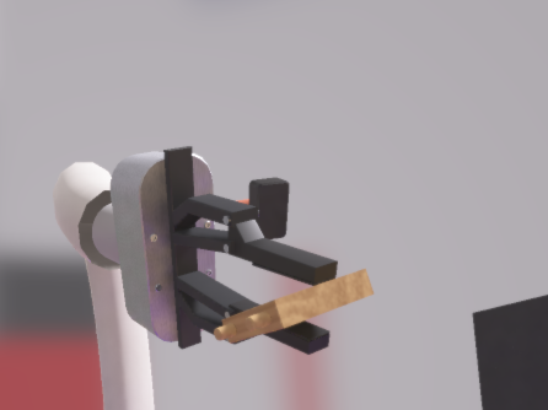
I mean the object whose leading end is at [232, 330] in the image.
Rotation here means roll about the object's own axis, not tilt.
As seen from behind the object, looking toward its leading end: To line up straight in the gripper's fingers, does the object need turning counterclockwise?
yes
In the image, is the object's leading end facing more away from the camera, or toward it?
toward
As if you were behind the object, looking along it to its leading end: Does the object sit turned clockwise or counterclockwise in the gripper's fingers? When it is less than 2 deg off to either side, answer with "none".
clockwise
